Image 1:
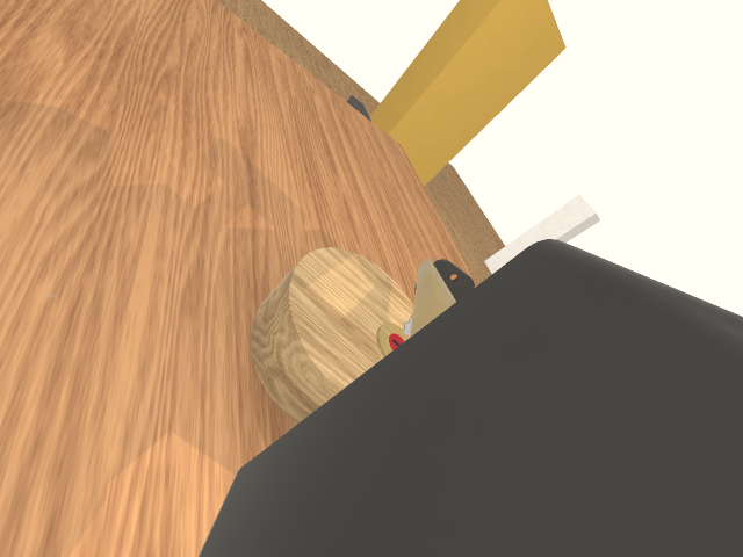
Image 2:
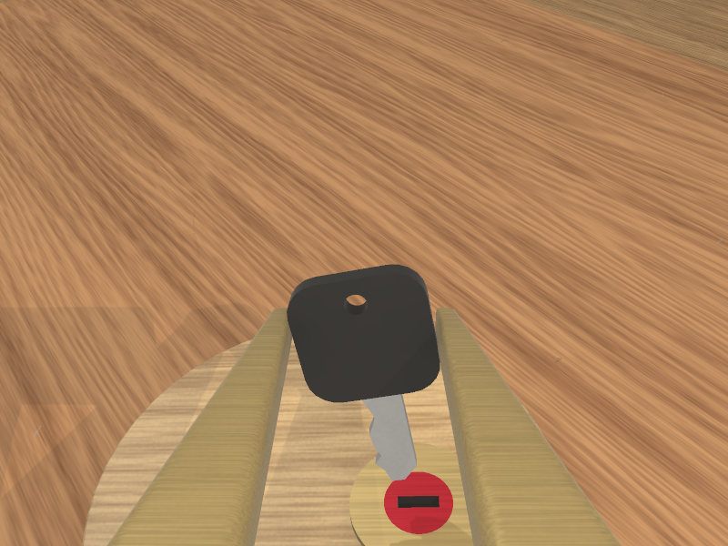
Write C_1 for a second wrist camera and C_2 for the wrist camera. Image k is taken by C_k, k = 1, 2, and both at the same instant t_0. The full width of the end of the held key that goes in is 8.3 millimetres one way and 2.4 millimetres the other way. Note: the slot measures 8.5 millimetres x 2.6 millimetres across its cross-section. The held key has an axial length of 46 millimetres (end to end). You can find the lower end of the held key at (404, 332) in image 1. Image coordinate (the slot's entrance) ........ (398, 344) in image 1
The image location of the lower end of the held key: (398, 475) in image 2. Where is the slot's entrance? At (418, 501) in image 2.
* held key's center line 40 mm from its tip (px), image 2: (356, 302)
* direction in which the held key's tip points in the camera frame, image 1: [-0.58, 0.75, 0.31]
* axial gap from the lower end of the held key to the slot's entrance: 9.2 mm
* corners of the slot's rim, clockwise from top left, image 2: (397, 496), (438, 495), (439, 507), (397, 507)
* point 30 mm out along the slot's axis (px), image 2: (415, 411)
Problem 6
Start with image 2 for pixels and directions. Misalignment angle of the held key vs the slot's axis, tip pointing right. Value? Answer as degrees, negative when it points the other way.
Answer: 8
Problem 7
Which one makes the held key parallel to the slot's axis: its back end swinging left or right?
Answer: right
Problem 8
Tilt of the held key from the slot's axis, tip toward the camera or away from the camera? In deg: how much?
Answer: toward, 15°
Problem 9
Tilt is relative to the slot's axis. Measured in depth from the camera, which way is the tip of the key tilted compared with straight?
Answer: Toward the camera
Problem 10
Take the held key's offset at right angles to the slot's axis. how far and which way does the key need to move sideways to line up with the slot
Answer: 3.7 mm right
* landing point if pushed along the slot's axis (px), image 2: (400, 500)
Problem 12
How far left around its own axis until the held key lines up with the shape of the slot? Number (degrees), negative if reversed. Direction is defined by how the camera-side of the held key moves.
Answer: 2
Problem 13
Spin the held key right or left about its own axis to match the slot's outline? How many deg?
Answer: left, 2°
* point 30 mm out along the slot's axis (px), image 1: (438, 318)
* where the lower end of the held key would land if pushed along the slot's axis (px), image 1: (393, 340)
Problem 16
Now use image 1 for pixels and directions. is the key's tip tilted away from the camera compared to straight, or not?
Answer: no
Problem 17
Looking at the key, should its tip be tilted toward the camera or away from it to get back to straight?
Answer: away
